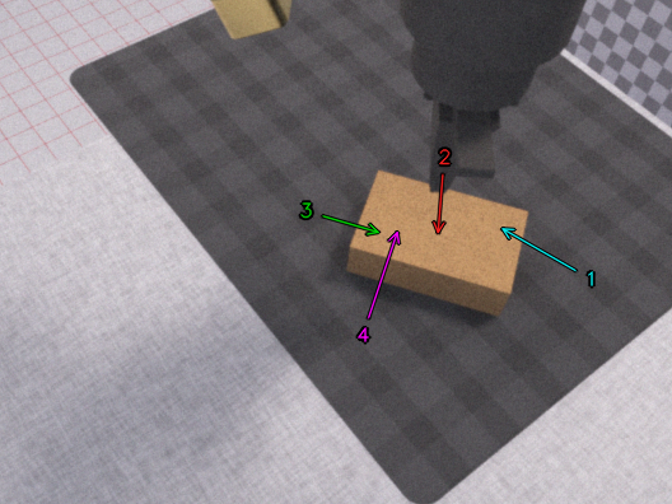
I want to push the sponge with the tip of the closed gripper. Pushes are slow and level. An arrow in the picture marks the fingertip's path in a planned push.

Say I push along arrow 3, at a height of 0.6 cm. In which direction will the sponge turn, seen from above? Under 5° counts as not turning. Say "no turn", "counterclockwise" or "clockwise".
no turn
